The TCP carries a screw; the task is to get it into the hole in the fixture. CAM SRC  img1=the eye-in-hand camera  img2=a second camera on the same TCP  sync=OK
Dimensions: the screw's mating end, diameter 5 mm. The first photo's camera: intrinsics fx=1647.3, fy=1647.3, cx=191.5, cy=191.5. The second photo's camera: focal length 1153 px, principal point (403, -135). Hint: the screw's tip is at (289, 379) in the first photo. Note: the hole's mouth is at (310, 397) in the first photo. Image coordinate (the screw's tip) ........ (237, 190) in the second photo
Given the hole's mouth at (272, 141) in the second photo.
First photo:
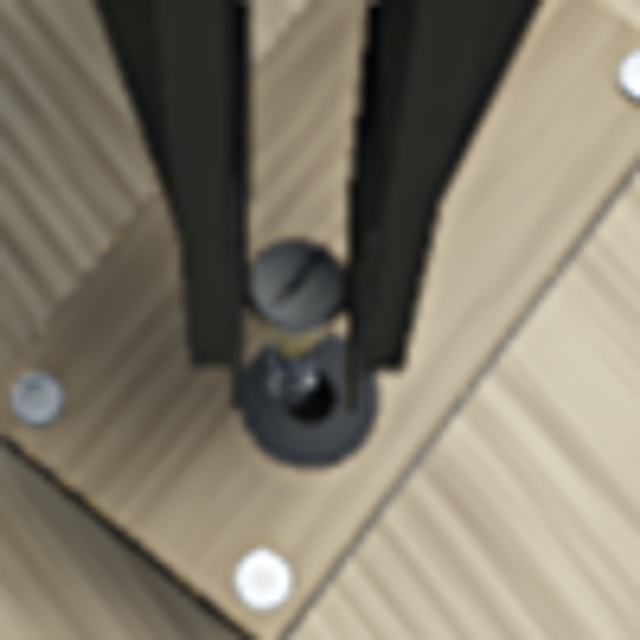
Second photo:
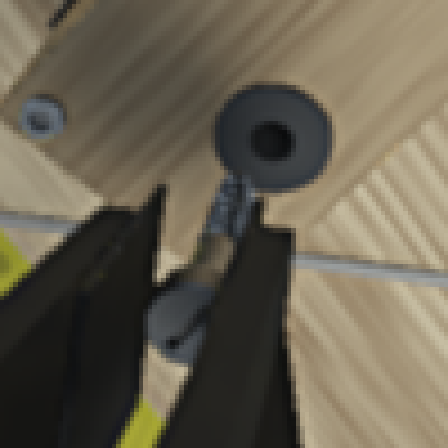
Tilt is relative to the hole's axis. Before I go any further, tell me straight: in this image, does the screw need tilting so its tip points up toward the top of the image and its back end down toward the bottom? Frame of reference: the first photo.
Yes
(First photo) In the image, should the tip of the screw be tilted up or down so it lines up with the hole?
up
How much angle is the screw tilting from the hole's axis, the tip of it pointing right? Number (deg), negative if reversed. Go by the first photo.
0
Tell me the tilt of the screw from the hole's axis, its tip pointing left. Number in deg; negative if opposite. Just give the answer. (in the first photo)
0
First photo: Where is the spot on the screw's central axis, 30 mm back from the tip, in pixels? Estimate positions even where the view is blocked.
(297, 285)
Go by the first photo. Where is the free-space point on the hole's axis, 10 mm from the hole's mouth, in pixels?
(313, 384)
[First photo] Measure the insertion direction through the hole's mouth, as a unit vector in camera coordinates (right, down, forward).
[0.04, 0.27, 0.96]
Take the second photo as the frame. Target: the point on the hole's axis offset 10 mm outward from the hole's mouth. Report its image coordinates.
(261, 183)
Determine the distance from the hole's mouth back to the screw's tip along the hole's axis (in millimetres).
12.3 mm
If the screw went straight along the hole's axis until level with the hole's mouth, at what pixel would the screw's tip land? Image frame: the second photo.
(253, 139)
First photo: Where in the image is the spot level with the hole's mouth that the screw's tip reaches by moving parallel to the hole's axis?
(287, 396)
